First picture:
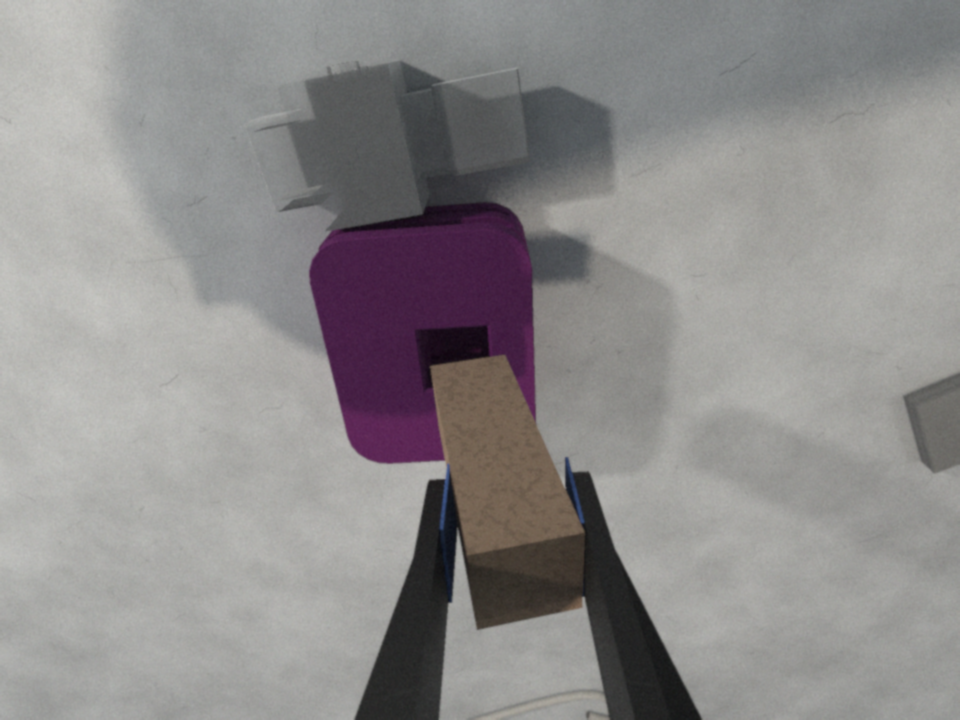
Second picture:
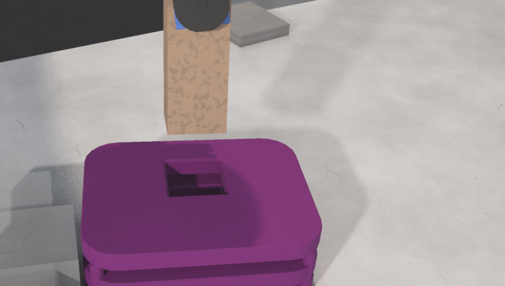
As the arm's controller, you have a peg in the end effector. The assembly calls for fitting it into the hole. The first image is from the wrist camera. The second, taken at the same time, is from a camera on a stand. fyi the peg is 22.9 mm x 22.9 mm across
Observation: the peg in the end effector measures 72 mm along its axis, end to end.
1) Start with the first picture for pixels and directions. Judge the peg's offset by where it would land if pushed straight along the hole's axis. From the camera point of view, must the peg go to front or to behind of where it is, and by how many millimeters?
To behind, 1.8 mm
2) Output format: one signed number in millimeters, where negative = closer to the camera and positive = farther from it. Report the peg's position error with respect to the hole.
-1.8
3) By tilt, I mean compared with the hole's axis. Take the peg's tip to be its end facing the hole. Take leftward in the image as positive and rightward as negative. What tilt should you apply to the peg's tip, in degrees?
-10°
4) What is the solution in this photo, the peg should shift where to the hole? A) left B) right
A
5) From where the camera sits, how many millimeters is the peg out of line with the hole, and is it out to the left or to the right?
5.6 mm, to the right
